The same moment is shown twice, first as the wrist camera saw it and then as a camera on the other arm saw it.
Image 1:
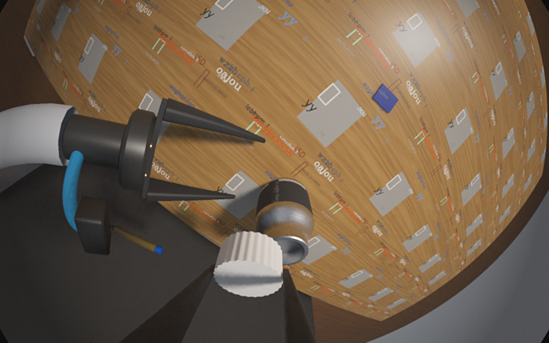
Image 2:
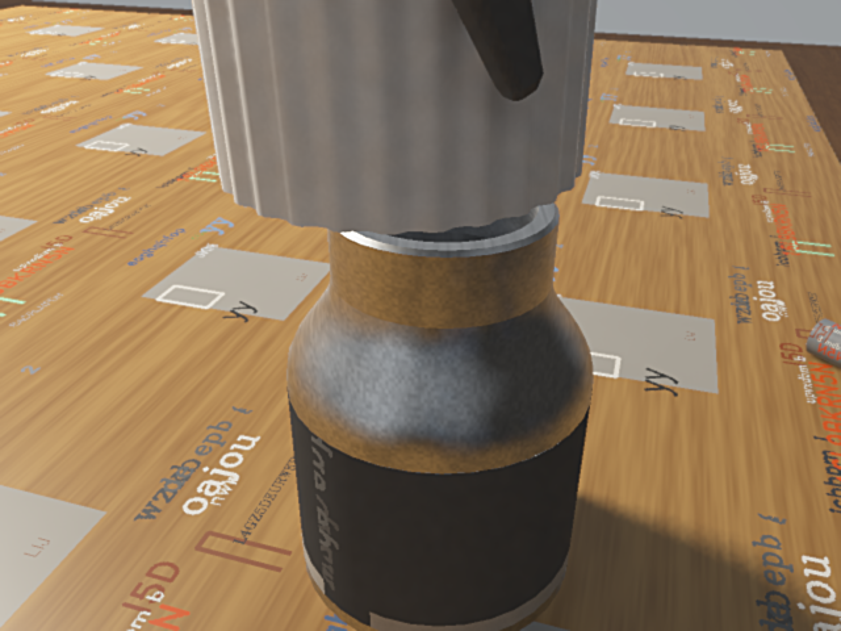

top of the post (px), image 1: [285, 252]
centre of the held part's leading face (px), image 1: [251, 253]
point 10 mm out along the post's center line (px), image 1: [285, 260]
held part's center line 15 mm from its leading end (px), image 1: [249, 266]
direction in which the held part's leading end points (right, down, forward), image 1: [0.01, -0.43, 0.90]
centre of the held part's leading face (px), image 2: [401, 161]
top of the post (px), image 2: [442, 203]
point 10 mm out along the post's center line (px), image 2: [443, 157]
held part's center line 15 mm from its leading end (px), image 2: [397, 59]
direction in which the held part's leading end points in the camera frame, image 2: [0.02, 0.86, 0.50]
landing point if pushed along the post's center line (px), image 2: [402, 291]
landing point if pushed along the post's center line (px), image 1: [253, 235]

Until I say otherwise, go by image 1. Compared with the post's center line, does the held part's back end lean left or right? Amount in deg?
0°

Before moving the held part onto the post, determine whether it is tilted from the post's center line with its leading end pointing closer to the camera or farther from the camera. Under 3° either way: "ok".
ok

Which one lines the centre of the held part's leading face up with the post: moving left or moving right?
right

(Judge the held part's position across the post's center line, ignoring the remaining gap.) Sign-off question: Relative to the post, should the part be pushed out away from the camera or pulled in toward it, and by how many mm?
Out away from the camera, 24.0 mm

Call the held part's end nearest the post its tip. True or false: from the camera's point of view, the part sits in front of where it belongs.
True
